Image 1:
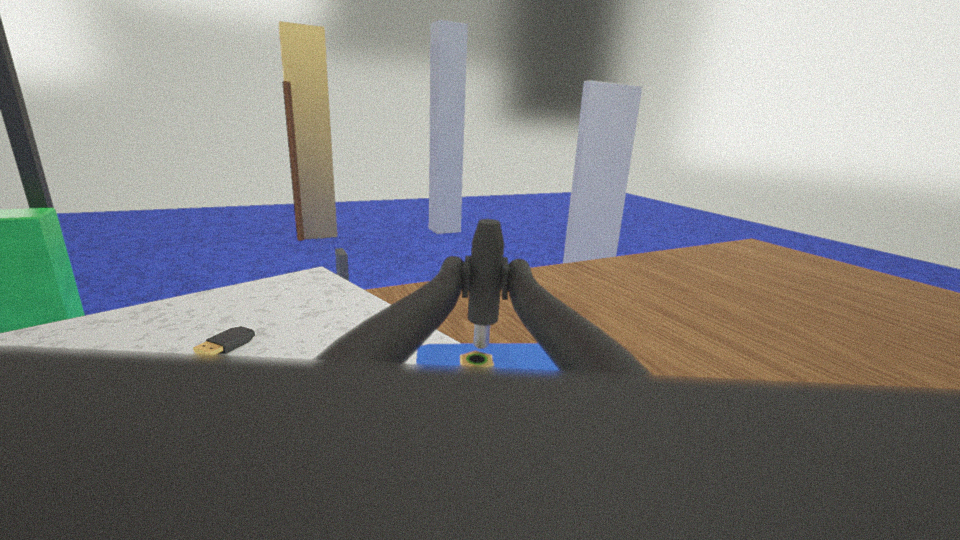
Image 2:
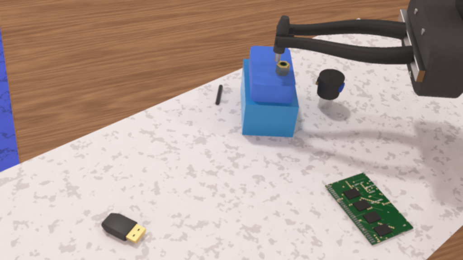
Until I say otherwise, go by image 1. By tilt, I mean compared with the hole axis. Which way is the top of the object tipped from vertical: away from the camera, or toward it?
toward
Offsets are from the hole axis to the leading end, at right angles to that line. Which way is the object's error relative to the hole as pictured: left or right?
Right
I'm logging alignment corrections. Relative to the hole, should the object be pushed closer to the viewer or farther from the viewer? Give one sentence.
It should be pushed closer to the viewer.
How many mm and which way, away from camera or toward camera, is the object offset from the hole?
6.4 mm away from the camera.
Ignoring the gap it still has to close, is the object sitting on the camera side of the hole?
No
